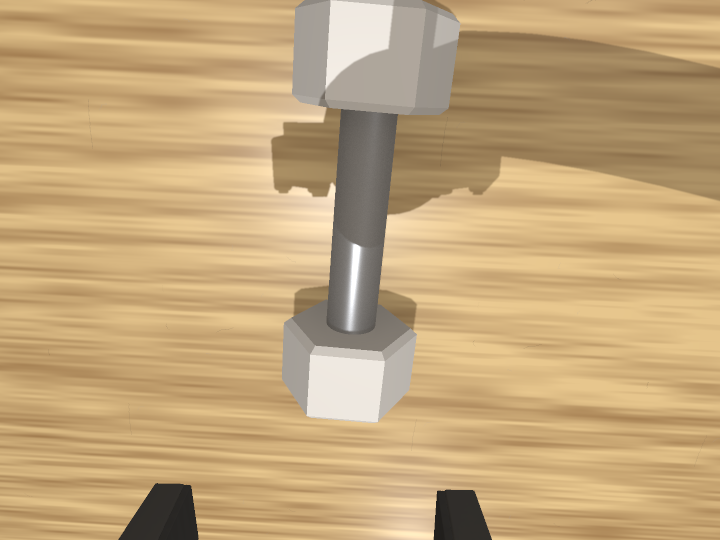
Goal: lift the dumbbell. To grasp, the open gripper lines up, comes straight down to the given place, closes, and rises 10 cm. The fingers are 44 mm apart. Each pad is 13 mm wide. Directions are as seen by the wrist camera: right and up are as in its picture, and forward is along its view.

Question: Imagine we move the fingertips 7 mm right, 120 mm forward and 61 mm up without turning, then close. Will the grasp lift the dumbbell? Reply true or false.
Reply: false
